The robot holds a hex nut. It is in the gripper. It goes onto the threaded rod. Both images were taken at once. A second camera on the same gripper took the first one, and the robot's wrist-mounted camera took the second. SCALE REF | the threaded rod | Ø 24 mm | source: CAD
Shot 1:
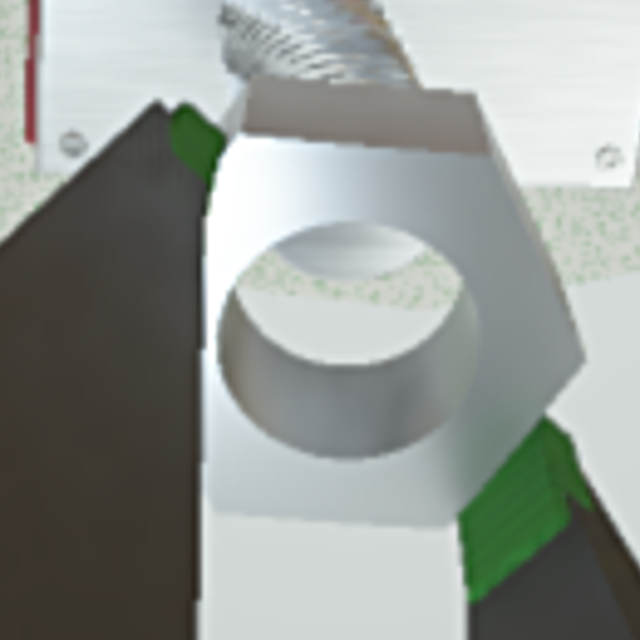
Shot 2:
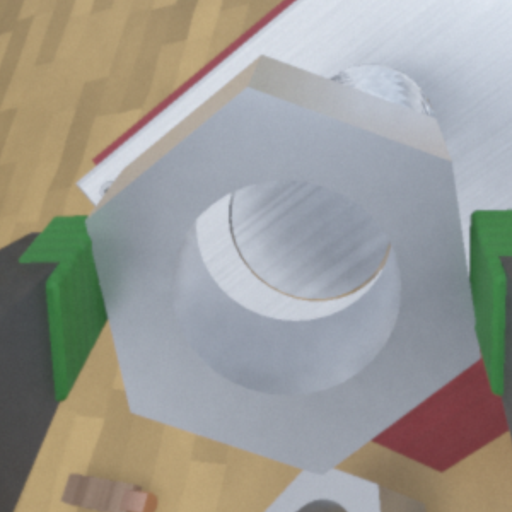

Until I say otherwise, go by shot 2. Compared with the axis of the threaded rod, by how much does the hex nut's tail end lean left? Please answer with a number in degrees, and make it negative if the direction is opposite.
-10
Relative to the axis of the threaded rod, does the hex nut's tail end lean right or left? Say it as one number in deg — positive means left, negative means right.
-10
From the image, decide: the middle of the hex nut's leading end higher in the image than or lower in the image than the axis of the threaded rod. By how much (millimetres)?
Higher, 3.1 mm
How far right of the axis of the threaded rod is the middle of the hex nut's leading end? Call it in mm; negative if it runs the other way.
0.5
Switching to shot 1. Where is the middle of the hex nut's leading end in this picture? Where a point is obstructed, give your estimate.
(347, 260)
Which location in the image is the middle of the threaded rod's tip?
(356, 193)
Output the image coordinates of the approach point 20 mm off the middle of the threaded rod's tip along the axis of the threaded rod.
(385, 284)
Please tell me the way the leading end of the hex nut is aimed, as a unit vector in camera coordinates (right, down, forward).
[0.00, -0.23, 0.97]
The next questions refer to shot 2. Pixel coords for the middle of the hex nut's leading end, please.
(294, 229)
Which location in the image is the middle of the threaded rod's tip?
(310, 223)
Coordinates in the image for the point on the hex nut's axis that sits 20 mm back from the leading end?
(286, 289)
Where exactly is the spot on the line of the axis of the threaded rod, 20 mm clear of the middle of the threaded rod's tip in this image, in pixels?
(274, 278)
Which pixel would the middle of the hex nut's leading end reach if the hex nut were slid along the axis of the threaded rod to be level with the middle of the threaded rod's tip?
(313, 201)
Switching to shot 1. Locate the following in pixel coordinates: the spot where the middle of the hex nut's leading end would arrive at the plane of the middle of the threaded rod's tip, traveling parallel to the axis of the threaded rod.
(333, 210)
